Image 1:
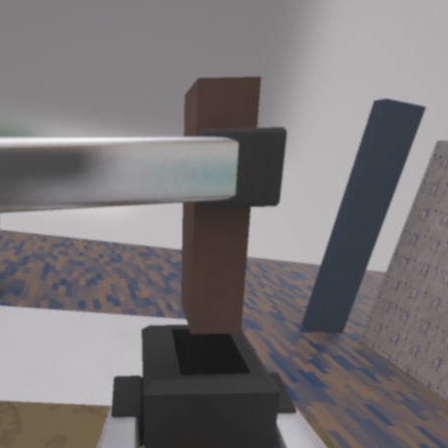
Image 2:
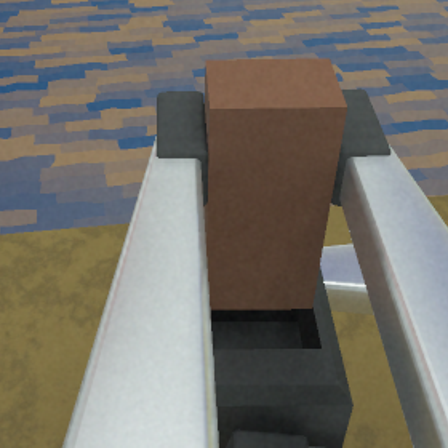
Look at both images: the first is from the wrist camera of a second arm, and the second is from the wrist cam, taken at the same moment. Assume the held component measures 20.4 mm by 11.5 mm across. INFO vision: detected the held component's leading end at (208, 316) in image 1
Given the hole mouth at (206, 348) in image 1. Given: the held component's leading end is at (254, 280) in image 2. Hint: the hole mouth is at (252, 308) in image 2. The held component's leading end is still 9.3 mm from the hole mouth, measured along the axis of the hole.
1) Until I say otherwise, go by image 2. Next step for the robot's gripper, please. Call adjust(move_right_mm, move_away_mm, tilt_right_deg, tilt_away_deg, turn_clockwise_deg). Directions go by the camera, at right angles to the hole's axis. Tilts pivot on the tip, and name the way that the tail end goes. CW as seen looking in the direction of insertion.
adjust(0.0, 0.0, 0, 0, 0)
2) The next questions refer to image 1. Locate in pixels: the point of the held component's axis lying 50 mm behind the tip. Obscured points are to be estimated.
(217, 94)
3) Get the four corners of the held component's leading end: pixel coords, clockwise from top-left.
(180, 302), (222, 301), (241, 333), (190, 334)
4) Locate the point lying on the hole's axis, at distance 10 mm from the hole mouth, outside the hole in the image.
(208, 313)
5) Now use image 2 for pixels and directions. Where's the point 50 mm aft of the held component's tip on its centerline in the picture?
(272, 89)
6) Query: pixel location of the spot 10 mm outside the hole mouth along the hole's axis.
(254, 278)
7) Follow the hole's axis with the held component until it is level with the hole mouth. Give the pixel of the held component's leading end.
(252, 308)
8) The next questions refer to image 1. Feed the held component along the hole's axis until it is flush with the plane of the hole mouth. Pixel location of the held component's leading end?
(206, 348)
